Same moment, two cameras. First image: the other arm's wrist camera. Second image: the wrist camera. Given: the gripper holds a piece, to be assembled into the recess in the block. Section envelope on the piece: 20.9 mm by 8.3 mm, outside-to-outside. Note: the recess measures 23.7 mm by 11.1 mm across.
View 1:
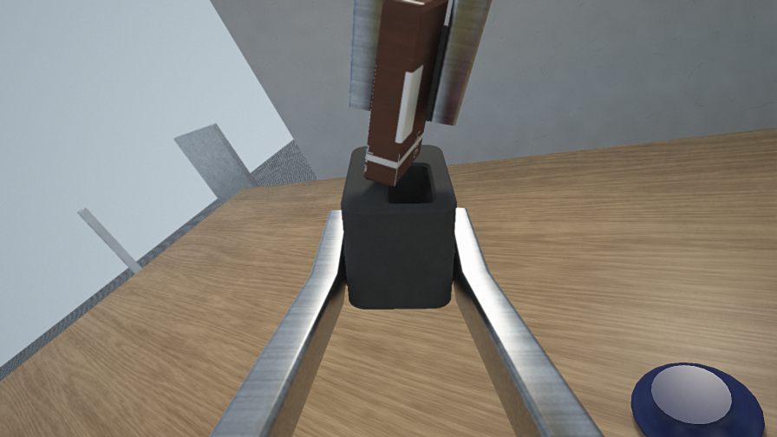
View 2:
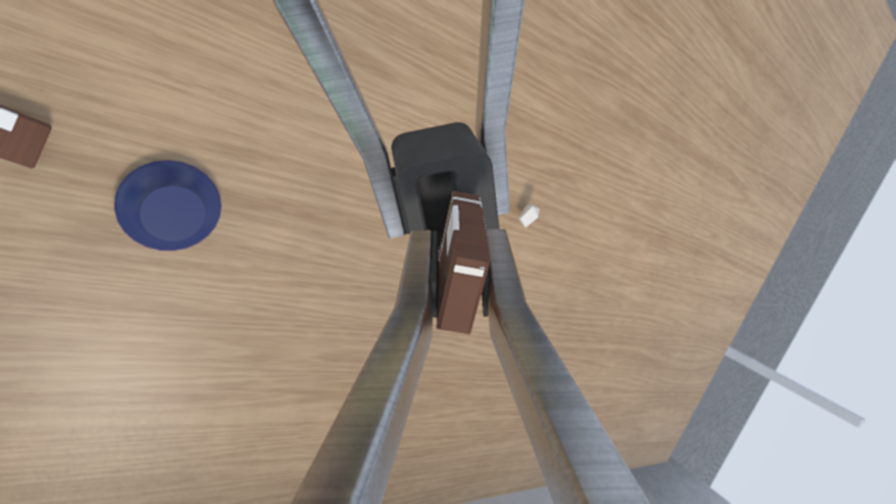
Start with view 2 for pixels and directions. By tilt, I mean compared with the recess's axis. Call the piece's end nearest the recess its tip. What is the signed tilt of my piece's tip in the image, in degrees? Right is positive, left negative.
7°

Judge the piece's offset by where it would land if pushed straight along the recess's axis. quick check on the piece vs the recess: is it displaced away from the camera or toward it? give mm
away from the camera, 5.0 mm

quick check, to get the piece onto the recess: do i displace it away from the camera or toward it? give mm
toward the camera, 5.0 mm

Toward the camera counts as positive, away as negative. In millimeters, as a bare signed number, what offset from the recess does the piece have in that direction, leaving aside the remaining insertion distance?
-5.0

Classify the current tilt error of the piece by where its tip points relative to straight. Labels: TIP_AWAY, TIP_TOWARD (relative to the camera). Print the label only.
TIP_AWAY

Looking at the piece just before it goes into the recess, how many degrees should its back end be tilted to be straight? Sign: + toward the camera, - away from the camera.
-8°

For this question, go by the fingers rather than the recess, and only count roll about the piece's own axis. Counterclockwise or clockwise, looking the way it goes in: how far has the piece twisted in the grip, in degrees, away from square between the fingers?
clockwise, 13 degrees

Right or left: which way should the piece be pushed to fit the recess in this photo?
It should be pushed to the left.

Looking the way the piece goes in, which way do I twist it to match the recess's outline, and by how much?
Counterclockwise, 21°

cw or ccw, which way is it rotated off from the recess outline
cw
